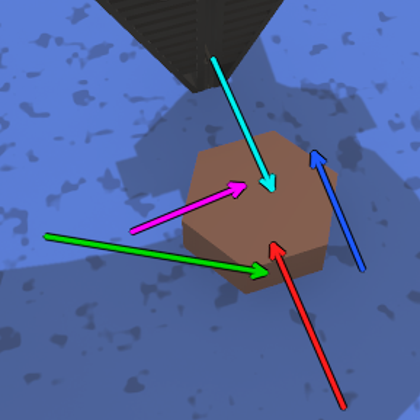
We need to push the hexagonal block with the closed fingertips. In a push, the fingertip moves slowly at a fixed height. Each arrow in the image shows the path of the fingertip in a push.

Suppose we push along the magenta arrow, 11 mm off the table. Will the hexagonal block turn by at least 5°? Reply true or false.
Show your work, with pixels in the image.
The push goes from (132, 231) to (243, 185).
In the image, it goes mostly right.
The center of mass is at (260, 210). Projected to the push's height, it's at (260, 205).
The push's line passes above the center of mass.
Pushing right, above the center of mass, turns it clockwise.
Answer: true
